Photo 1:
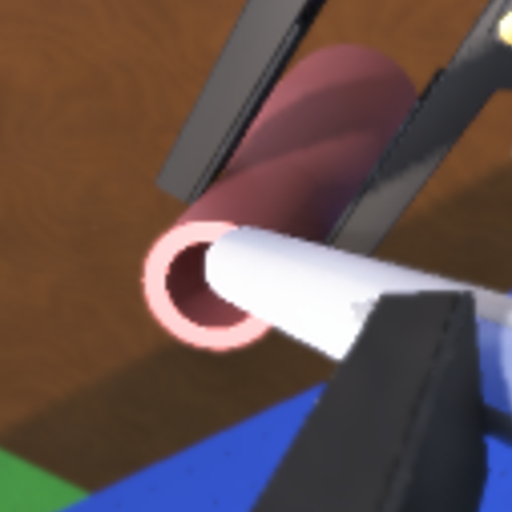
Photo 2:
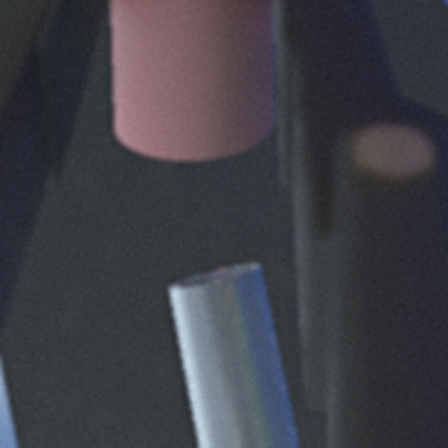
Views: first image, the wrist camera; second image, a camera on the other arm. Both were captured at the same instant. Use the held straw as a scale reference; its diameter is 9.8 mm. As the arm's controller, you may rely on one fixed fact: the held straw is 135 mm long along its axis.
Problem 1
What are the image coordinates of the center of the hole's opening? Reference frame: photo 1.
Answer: (213, 285)
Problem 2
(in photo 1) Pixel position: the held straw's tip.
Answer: (245, 265)
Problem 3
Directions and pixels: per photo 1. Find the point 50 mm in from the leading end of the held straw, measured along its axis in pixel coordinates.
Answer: (338, 301)
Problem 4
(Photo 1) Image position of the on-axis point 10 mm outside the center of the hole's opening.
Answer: (191, 312)
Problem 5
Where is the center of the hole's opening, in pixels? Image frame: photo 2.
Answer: (195, 122)
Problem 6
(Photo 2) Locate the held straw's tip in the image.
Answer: (215, 276)
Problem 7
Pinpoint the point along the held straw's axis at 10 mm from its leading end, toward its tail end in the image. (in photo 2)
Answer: (235, 375)
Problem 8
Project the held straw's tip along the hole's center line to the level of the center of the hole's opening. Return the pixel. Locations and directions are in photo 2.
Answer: (214, 167)
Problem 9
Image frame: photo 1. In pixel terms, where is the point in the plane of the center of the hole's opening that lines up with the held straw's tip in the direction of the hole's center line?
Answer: (270, 232)
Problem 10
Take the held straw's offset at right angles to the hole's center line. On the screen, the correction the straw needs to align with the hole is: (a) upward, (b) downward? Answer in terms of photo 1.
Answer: (b) downward
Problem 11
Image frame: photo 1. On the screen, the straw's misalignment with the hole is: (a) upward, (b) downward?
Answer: (a) upward
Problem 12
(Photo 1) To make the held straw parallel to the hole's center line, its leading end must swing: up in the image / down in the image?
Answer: Up
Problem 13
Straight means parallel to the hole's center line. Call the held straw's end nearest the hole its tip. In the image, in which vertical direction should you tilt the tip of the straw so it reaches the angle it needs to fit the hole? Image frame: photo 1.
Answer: Up
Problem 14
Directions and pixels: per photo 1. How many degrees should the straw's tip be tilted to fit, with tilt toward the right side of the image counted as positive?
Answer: 25°
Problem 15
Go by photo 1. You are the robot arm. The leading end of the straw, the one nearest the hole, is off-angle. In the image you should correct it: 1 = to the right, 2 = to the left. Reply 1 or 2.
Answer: 1
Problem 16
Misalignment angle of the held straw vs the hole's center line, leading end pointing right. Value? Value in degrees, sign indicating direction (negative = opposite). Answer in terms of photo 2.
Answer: -11
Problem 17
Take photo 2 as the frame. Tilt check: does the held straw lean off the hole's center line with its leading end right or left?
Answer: Left
